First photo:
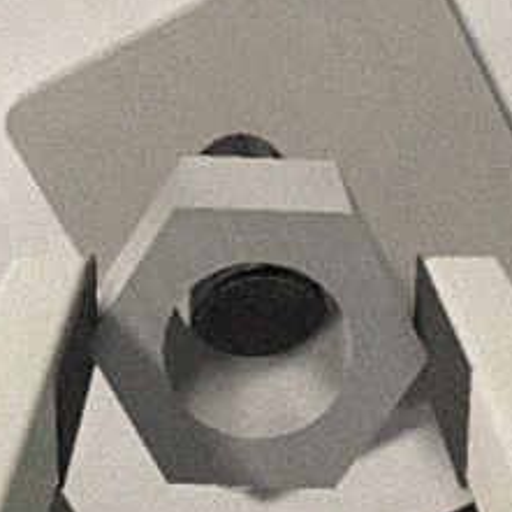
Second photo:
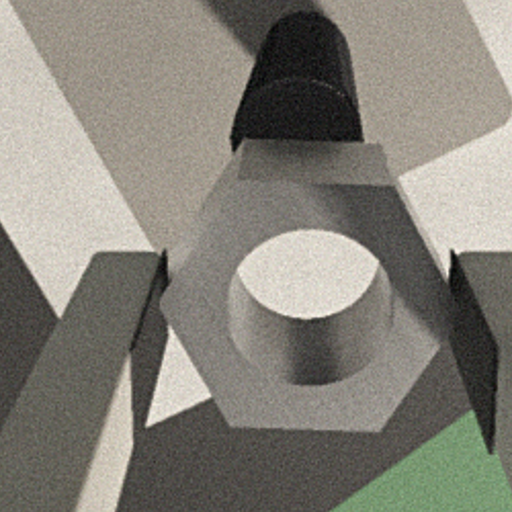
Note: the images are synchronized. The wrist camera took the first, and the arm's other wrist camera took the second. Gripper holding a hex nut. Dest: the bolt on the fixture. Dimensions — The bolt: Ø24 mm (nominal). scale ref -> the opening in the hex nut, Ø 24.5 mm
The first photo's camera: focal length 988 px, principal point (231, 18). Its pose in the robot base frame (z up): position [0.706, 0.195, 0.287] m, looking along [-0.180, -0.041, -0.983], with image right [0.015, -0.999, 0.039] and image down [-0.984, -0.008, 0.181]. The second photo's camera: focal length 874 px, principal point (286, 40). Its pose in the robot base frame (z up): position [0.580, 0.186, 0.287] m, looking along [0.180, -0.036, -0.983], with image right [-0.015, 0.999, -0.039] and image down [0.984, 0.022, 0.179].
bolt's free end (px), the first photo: (262, 347)
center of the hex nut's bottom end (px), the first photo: (253, 281)
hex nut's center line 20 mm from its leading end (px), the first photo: (257, 350)
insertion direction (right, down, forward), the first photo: [-0.04, -0.18, 0.98]
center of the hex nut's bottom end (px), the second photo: (307, 250)
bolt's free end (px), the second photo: (296, 142)
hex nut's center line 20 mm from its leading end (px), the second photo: (310, 308)
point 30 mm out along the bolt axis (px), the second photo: (290, 204)
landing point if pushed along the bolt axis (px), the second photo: (307, 228)
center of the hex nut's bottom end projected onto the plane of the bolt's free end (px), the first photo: (249, 254)

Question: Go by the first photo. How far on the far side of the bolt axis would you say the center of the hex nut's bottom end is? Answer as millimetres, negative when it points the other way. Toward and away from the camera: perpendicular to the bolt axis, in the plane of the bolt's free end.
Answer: -16.0

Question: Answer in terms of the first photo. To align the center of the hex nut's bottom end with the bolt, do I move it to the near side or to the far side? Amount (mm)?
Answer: far side, 16.0 mm

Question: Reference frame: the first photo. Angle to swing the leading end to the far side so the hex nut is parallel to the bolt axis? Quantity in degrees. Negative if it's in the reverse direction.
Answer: 0

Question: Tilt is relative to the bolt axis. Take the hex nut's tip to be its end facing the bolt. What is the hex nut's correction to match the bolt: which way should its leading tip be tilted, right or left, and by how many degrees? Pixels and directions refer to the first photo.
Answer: Left, 2 degrees

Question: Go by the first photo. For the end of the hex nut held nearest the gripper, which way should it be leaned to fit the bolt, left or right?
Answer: right

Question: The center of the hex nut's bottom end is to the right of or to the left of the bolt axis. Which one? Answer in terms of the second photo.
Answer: right

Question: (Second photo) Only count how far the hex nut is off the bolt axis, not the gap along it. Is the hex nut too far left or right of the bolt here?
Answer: right
